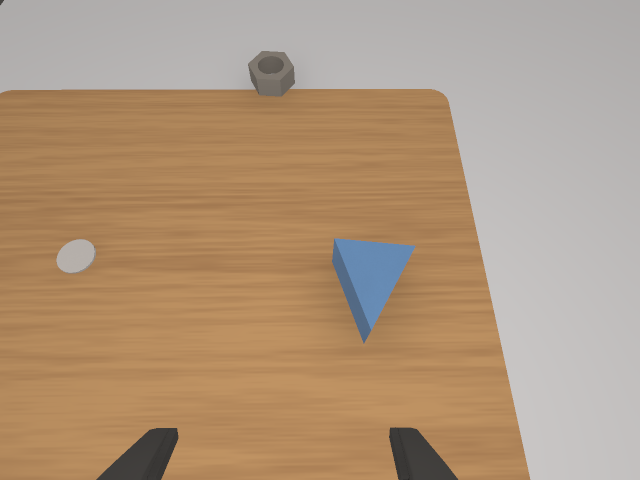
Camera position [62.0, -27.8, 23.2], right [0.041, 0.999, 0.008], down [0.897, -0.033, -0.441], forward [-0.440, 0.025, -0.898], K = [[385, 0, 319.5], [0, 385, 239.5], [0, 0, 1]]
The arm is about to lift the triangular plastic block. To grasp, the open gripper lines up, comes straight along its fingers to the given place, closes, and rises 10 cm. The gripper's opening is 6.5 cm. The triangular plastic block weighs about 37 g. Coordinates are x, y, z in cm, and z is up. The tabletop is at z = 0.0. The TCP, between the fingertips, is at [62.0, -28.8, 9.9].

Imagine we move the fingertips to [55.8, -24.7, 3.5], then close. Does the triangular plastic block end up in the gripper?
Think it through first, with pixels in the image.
Open fingertips: [308, 296] and [430, 296]
Their height above the table: 3.5 cm
Way in: clear.
The fingers overlap it by 0.1 cm from their tips.
They meet a corner or a slope.
That's too steep for friction to hold.
Answer: No

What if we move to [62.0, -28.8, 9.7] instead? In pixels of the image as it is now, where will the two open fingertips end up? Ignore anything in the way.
[180, 432] and [387, 431]

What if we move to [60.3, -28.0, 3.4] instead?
[243, 391] and [379, 391]
